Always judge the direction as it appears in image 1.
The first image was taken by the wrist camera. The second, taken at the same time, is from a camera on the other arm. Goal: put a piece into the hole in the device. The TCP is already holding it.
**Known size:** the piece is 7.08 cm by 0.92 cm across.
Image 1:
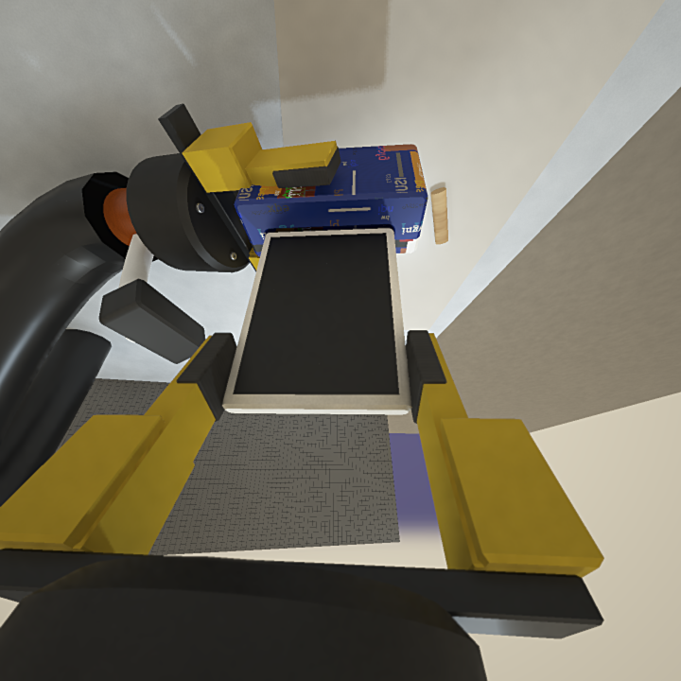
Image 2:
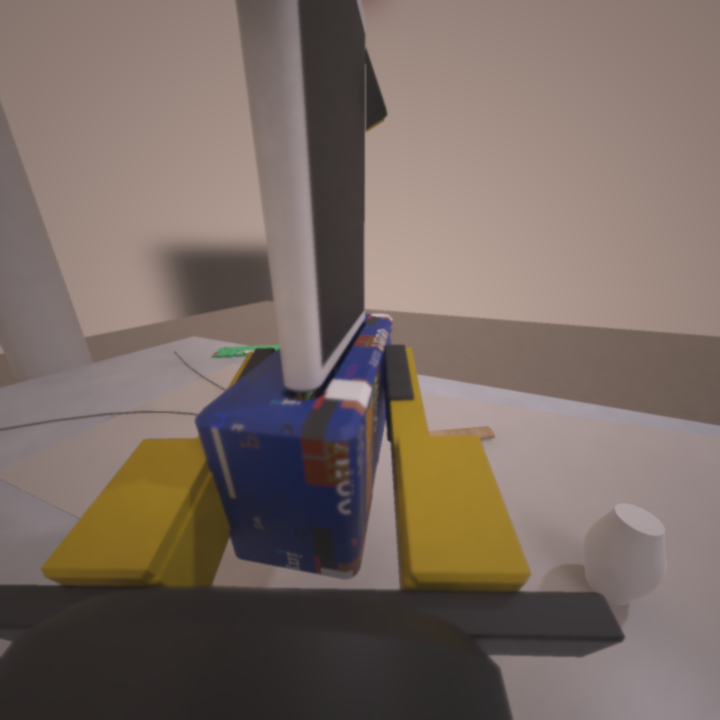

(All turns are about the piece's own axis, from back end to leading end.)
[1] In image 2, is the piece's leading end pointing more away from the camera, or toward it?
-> away

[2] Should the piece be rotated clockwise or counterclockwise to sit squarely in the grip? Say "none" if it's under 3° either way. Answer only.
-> none
